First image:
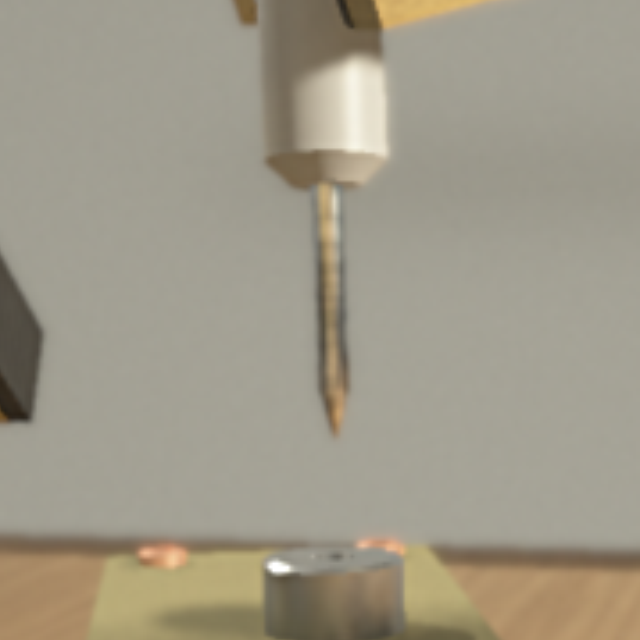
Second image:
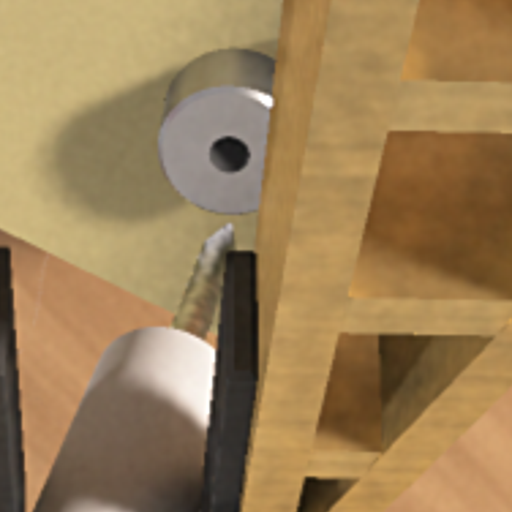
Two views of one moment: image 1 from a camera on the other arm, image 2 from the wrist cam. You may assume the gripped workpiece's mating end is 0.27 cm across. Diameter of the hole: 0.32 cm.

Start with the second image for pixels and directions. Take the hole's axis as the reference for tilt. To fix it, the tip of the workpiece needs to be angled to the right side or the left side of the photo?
It needs to be angled to the left side.
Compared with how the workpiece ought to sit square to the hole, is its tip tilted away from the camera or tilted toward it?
Away from the camera
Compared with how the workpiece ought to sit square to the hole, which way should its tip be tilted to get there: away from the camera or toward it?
Toward it
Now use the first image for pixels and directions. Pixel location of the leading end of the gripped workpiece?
(335, 438)
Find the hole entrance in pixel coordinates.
(333, 556)
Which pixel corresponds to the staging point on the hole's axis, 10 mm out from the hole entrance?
(330, 433)
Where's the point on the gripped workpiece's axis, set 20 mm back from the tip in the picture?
(326, 187)
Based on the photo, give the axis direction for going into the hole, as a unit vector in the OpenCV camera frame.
[0.00, 0.99, 0.17]
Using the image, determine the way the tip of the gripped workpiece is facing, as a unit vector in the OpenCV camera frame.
[0.03, 1.00, 0.04]
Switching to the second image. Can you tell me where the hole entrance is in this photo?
(229, 154)
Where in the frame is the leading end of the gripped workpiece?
(229, 225)
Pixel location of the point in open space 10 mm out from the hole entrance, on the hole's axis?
(218, 227)
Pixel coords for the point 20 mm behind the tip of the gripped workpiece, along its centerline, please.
(172, 372)
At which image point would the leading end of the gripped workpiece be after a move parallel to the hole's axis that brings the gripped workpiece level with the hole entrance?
(239, 155)
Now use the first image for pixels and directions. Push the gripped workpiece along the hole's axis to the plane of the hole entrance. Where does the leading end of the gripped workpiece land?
(338, 557)
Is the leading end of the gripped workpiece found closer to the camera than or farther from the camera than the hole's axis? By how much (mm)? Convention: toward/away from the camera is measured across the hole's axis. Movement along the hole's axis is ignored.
0.7 mm closer
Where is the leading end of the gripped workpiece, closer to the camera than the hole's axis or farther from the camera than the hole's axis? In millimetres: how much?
0.7 mm closer
